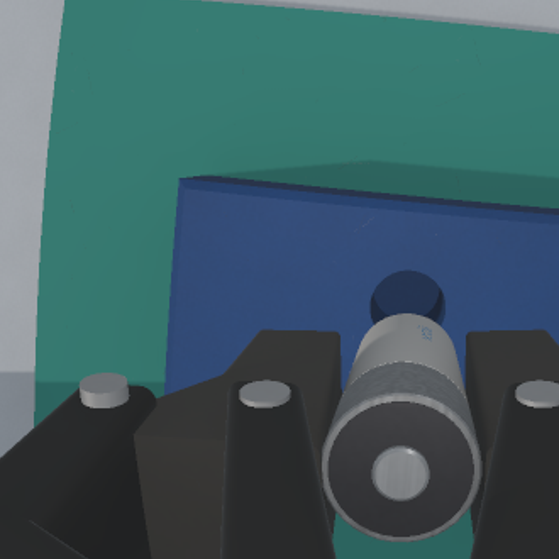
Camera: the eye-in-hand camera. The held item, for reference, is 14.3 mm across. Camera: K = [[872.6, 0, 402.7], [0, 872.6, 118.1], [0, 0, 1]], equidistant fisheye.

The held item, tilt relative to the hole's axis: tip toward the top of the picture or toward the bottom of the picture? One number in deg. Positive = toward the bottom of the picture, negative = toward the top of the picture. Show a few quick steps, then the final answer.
Tip at (406, 361)
50 mm back along its center line: (400, 471)
If it were straight, that would be at (414, 493)
The difference has a component of 22.2 px toward the top of the picture
At about 10.29 px/mm, that's 22.2 / 10.29 = 2.2 mm
Its rear end leans asin(2.2 / 50) = 3° that way, so its tip points toward the bottom of the picture
So: 3
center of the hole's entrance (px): (407, 307)
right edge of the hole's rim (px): (445, 307)
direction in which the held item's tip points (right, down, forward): [0.01, 0.08, 1.00]
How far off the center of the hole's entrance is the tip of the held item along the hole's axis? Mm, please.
Can't tell exactly from nearly end-on: about 38 to 56 mm. A side view would settle it.
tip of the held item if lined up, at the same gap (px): (412, 361)
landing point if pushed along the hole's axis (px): (403, 308)
